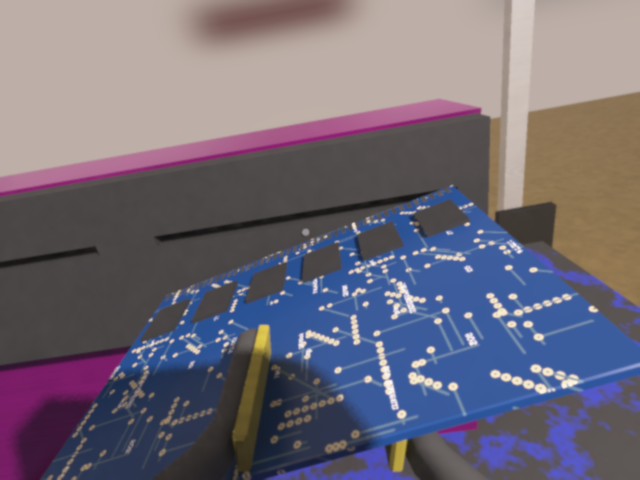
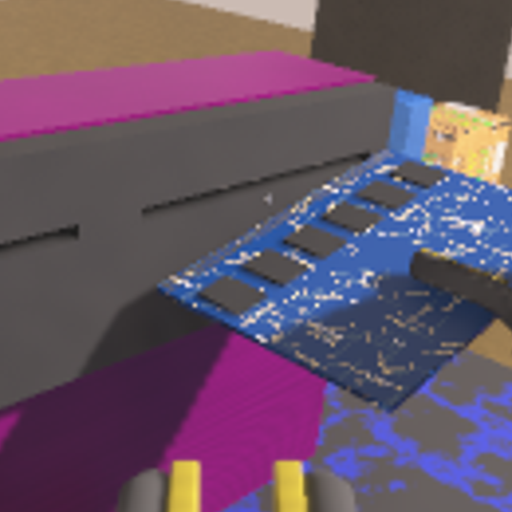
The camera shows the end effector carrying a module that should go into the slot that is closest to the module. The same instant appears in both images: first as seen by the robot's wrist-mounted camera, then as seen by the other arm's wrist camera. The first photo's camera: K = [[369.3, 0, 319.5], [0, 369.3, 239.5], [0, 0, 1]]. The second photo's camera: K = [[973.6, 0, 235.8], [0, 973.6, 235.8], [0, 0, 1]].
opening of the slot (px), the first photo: (302, 217)
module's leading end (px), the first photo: (300, 246)
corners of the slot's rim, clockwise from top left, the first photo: (154, 236), (455, 186), (456, 198), (158, 246)
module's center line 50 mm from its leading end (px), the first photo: (285, 388)
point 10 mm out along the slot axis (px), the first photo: (301, 231)
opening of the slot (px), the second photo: (270, 182)
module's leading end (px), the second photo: (283, 212)
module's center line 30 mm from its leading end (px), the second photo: (382, 252)
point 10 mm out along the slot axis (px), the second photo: (301, 193)
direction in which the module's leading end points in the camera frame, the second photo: [-0.73, -0.32, 0.61]
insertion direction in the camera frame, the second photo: [-0.74, -0.32, 0.60]
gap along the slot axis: 6.3 mm
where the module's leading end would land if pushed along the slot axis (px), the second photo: (264, 205)
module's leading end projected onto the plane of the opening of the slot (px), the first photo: (301, 237)
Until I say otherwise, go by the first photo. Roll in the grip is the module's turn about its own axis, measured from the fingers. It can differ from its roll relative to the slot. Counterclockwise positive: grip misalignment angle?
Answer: +23°
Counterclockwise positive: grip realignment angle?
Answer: -23°
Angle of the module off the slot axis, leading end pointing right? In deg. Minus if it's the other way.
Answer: 1
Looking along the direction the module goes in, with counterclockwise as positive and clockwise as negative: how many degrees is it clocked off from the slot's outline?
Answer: 13°
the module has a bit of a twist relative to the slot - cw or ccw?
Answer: ccw
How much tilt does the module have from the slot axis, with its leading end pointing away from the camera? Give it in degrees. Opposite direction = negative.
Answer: 0
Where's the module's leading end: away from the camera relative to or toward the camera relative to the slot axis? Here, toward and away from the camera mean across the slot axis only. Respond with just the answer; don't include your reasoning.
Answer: away
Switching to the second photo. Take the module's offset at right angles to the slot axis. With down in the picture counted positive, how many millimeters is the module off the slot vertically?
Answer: 6.0 mm
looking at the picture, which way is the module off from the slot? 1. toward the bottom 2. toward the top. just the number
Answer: 1
